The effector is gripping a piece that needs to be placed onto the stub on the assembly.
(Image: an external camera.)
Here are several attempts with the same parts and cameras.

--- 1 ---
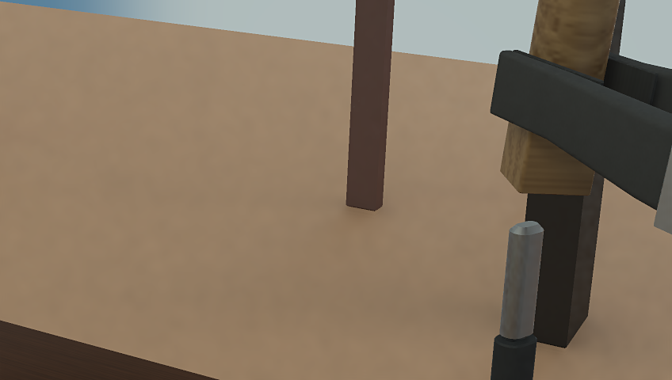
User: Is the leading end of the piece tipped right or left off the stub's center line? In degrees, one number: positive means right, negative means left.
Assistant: -4.5
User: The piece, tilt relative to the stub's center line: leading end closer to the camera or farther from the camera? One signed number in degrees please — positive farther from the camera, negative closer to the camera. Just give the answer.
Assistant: +3.3
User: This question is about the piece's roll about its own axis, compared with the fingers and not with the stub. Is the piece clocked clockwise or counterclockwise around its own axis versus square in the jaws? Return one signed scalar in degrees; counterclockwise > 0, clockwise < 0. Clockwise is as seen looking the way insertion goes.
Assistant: -27.8
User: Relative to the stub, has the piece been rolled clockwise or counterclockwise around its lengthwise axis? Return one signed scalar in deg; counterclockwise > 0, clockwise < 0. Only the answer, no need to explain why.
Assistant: -27.8
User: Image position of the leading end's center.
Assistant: [544, 183]

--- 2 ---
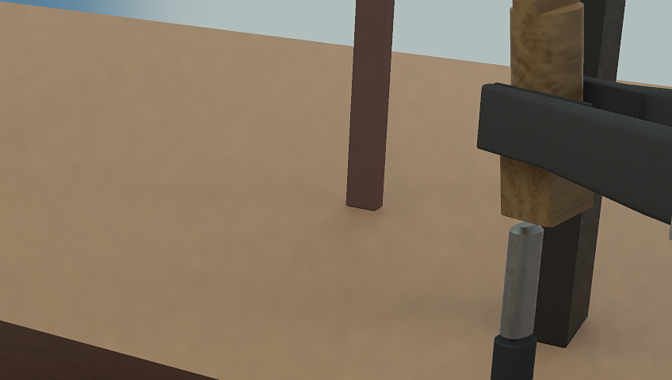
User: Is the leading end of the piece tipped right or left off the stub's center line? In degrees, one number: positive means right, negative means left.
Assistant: +5.7
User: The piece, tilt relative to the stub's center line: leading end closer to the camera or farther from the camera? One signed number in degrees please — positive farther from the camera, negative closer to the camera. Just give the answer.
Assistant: +4.1
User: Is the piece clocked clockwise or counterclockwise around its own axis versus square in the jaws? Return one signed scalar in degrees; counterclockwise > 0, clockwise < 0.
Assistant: -0.1
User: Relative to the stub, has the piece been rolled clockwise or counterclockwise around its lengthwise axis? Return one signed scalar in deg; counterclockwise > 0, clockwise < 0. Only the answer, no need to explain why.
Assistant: +5.9
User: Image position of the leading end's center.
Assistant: [547, 210]

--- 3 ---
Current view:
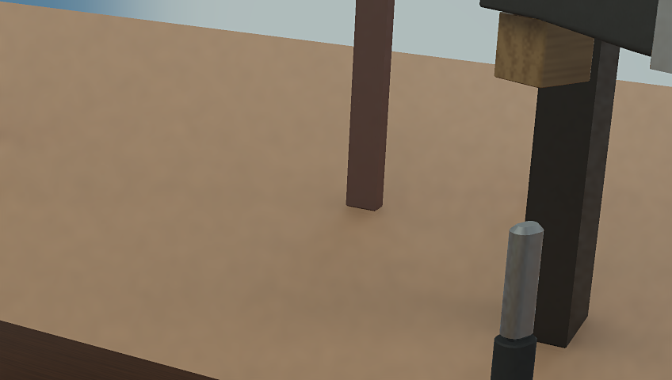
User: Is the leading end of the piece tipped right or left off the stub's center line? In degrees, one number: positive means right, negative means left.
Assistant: 0.0
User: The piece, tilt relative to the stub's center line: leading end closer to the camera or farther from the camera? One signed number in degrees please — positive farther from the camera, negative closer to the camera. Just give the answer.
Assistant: 0.0
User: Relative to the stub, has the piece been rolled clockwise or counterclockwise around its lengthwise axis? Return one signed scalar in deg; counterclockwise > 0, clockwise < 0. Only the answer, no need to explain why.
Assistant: 0.0
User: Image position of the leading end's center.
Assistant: [541, 78]

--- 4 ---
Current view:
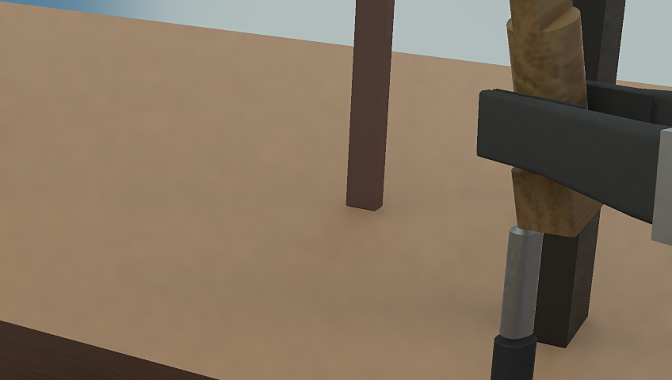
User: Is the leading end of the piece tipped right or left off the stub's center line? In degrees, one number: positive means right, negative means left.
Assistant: +10.2
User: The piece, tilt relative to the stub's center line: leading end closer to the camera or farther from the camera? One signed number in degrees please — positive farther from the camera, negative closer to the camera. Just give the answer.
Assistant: +11.5
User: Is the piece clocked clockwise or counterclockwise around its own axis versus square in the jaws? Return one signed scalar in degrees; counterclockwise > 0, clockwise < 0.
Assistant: +15.7
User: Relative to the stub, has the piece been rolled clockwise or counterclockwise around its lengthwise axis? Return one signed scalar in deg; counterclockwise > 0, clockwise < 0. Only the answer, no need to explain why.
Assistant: +15.8
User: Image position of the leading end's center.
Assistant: [561, 215]

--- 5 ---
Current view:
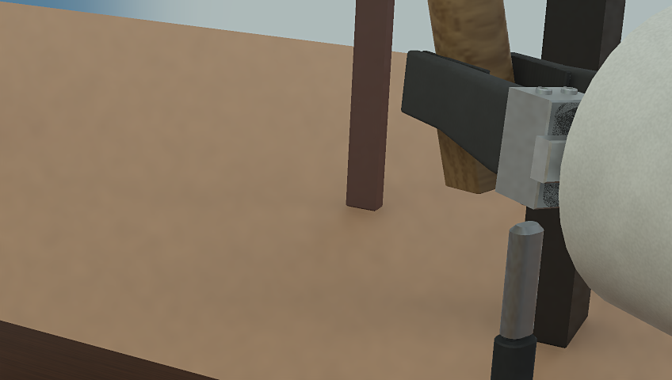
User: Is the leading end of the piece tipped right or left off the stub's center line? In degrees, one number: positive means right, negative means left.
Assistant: +12.8
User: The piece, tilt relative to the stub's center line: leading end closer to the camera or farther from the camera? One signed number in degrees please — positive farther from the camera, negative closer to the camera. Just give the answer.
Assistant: -0.6
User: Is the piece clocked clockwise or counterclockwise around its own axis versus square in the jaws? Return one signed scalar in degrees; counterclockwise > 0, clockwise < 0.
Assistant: -1.2
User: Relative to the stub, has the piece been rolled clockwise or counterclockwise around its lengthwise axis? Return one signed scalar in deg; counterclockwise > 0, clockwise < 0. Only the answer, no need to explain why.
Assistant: -10.6
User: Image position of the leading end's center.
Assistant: [491, 180]

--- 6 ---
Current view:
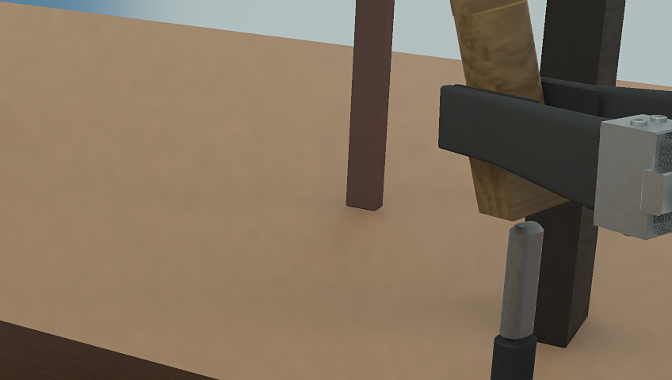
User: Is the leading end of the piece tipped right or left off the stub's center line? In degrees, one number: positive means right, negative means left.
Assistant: +14.7
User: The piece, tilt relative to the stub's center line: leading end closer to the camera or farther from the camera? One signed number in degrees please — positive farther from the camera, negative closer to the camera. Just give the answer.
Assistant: -0.2
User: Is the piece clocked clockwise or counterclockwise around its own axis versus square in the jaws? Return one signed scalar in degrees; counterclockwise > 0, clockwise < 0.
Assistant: -12.1
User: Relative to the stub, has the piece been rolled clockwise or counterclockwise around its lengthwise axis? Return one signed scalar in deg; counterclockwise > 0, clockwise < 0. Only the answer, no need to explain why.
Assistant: -11.2
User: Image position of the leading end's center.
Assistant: [525, 206]

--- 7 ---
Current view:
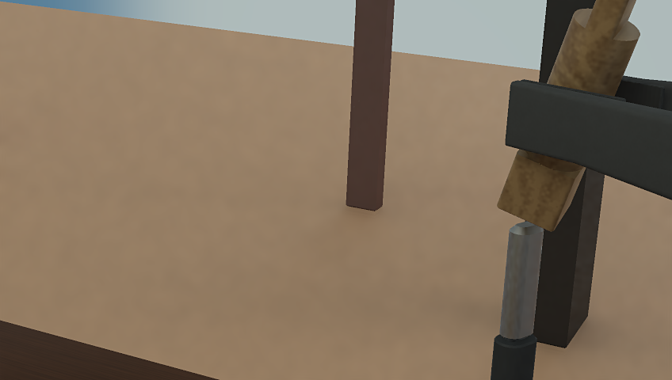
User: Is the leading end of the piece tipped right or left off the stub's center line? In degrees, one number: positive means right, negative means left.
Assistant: -14.1
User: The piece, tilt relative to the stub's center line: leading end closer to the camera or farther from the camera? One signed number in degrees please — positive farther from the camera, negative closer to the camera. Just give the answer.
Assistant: +10.7
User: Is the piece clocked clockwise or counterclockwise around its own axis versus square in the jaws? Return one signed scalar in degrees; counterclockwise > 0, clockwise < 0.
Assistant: +17.0
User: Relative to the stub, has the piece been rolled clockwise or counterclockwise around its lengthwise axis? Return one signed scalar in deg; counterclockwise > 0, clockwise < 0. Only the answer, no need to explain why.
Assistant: +28.0
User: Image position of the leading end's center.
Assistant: [533, 205]

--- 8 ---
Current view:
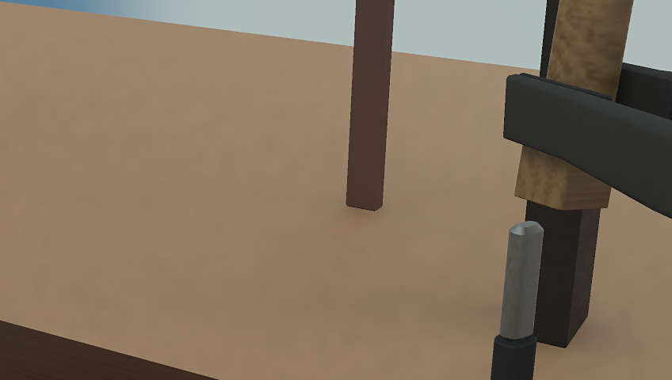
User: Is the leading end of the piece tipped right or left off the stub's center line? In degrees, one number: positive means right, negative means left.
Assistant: -3.8
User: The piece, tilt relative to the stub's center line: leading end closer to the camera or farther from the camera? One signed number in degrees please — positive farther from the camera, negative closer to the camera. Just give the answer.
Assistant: -7.0
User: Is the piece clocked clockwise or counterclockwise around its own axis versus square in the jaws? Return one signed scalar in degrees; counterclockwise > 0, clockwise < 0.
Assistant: +0.2
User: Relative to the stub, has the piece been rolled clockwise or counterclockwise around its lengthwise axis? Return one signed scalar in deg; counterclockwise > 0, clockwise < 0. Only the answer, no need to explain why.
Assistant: 0.0
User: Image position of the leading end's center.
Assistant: [560, 201]
